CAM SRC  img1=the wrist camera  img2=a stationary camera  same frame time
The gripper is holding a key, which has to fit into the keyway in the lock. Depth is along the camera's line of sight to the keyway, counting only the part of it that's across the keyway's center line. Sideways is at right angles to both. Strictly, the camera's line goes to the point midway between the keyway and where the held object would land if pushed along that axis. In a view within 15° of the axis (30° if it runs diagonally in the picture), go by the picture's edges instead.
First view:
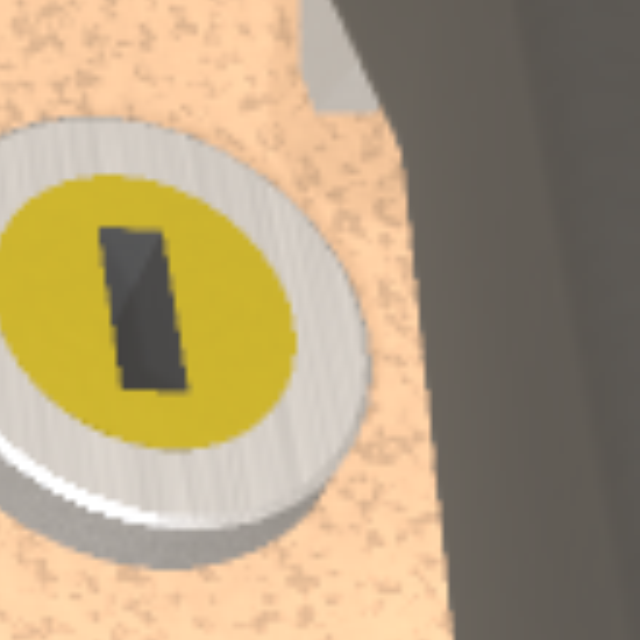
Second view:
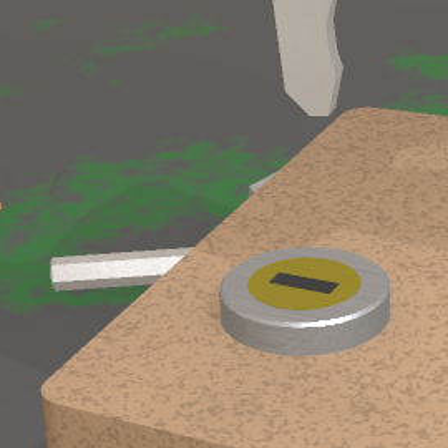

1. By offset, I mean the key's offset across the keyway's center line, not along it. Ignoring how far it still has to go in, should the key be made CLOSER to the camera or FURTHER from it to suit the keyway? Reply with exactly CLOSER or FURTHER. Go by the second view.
CLOSER
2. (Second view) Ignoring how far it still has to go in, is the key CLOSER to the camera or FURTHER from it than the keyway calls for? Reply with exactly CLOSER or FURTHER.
FURTHER
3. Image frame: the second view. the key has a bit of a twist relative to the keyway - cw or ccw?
ccw
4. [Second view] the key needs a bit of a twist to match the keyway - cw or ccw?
cw
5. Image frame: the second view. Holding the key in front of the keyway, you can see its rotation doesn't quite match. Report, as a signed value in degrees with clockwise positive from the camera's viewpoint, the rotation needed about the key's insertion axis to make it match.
+4 degrees
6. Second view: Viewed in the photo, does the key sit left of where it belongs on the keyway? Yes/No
No
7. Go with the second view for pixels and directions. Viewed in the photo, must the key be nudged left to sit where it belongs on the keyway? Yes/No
Yes
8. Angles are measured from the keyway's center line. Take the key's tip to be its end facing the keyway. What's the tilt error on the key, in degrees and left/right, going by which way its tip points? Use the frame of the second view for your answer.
6° right
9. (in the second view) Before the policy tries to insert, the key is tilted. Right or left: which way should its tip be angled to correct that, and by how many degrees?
Left, 6 degrees
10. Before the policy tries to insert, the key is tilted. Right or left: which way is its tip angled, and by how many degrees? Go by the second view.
Right, 6 degrees
